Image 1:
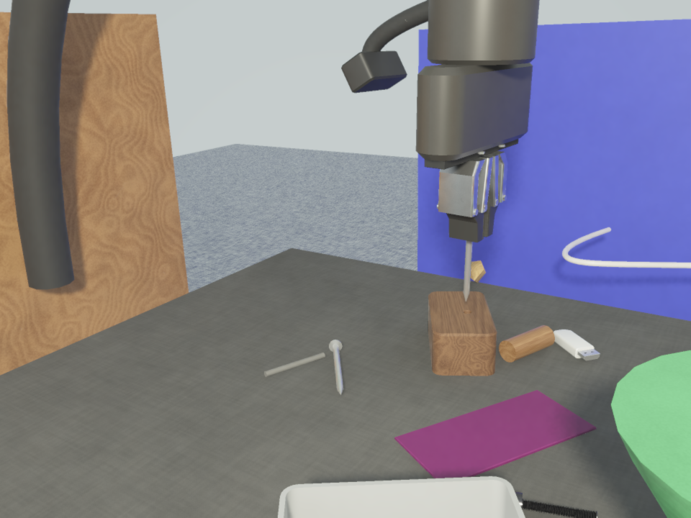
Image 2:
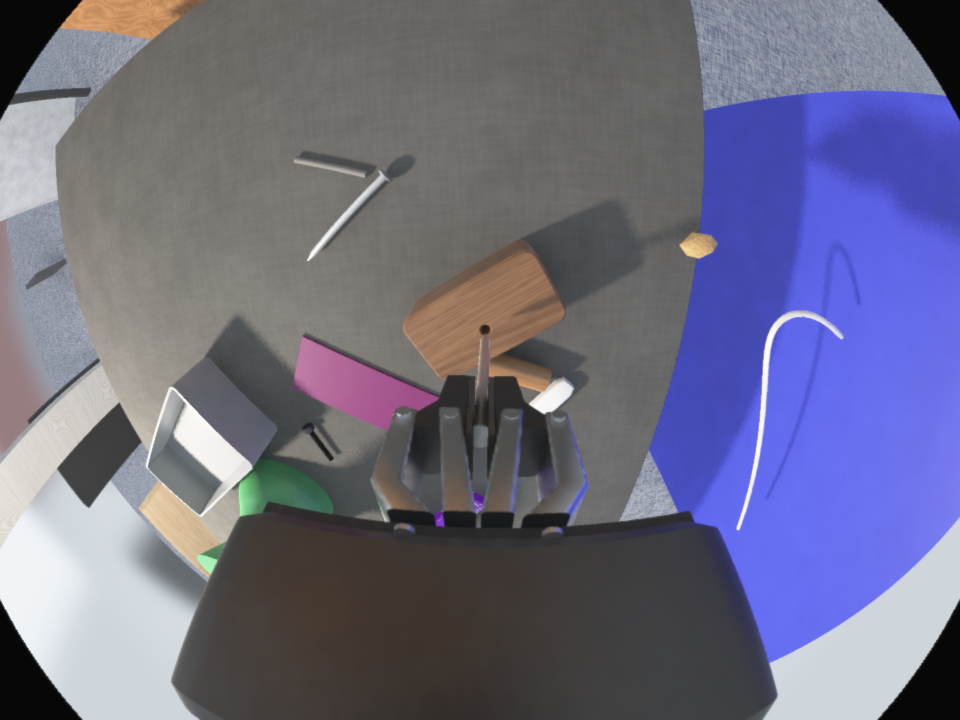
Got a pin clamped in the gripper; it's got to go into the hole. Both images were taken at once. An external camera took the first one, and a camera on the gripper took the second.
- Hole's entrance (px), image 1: x=467, y=311
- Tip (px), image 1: x=465, y=301
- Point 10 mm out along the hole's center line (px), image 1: x=467, y=300
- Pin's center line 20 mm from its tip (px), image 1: x=467, y=278
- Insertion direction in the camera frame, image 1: [0.03, 0.95, 0.32]
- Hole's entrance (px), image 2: x=485, y=329
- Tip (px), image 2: x=485, y=334
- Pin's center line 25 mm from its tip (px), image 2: x=484, y=358
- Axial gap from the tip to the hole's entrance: 9 mm
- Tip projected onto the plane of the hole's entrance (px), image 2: x=485, y=327
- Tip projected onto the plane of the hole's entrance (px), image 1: x=465, y=311

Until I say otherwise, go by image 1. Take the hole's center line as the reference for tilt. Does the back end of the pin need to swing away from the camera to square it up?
Yes

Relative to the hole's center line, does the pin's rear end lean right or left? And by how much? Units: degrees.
1.4° right

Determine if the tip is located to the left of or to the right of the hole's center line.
Left

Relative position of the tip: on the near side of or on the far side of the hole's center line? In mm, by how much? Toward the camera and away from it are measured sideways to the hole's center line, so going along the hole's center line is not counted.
1 mm to the far side
